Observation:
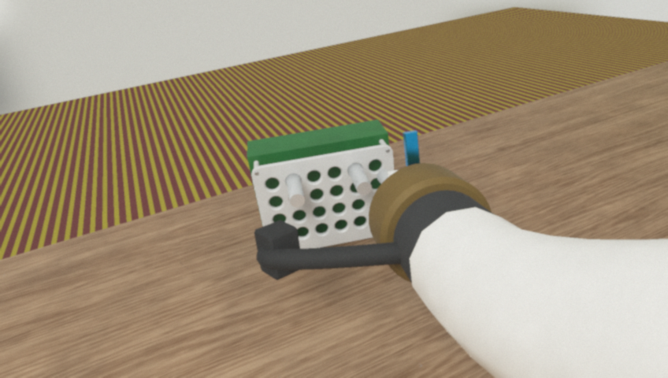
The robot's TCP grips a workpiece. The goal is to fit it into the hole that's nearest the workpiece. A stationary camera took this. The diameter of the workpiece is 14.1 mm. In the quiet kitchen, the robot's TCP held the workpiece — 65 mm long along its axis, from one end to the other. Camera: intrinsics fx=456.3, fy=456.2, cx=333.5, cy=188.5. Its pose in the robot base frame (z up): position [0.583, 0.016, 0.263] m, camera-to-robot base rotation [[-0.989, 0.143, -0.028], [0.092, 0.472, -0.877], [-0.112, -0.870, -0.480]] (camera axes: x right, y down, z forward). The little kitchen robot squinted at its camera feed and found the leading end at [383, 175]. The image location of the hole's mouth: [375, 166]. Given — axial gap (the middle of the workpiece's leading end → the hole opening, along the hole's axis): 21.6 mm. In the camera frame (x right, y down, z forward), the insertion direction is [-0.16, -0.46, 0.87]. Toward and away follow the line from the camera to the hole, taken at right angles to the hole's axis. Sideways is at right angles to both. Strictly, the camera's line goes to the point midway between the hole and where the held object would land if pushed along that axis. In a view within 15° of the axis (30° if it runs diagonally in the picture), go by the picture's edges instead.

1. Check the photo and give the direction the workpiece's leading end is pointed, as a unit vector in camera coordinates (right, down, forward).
[-0.14, -0.29, 0.95]
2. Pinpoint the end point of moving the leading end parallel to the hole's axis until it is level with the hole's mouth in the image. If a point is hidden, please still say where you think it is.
[378, 166]
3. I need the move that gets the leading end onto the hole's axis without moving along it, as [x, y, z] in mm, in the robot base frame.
[2.9, 0.2, 0.7]
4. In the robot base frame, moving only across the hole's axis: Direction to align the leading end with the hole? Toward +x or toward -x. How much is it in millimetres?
2.9 mm +x
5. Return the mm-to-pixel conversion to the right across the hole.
1.0
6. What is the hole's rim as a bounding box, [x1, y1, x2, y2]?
[368, 160, 382, 172]
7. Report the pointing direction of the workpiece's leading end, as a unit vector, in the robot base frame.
[0.07, -0.98, -0.19]
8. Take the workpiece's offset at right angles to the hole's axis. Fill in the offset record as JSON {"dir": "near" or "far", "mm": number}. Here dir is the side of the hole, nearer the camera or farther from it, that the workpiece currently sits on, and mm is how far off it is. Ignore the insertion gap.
{"dir": "far", "mm": 1.8}
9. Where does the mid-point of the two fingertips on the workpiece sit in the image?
[398, 191]
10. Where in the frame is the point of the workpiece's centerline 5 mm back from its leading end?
[385, 177]
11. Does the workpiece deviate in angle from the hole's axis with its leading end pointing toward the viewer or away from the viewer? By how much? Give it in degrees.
Unclear from this view: somewhere between 6° toward and 27° away. A closer look or another angle would help.
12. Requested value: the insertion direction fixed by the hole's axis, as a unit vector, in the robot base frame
[0.07, -1.00, 0.00]
